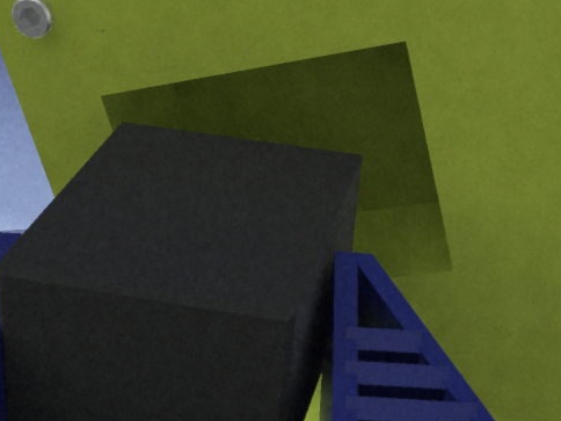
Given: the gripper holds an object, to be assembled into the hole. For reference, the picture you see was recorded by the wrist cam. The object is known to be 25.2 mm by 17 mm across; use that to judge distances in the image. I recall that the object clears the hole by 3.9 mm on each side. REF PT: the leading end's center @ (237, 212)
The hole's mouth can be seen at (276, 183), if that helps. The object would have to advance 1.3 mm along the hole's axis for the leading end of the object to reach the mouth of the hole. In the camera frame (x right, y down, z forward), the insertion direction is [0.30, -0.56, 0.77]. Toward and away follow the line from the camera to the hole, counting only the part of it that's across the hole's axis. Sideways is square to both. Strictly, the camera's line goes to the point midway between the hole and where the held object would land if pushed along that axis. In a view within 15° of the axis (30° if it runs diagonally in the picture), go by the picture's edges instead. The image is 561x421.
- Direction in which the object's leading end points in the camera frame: [0.24, -0.53, 0.81]
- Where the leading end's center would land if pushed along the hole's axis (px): (241, 207)
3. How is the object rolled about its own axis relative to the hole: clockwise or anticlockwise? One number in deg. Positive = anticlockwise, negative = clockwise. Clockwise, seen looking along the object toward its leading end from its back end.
-18.3
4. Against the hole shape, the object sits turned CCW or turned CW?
CW
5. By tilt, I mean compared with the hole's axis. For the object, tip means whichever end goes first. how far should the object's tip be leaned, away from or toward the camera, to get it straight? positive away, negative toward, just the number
-4.3°
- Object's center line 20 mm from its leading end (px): (187, 298)
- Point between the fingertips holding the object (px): (179, 274)
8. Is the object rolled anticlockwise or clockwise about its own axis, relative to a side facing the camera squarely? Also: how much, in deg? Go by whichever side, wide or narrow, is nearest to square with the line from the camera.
24.6° anticlockwise
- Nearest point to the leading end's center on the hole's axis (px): (273, 188)
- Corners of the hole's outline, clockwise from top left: (100, 95), (405, 41), (453, 271), (169, 301)
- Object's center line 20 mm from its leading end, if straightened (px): (175, 306)
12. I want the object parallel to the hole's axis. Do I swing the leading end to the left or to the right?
Right
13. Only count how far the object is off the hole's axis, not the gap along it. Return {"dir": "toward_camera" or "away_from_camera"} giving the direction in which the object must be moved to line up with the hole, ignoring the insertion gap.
{"dir": "toward_camera"}
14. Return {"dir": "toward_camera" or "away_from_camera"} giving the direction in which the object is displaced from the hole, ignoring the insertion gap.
{"dir": "away_from_camera"}
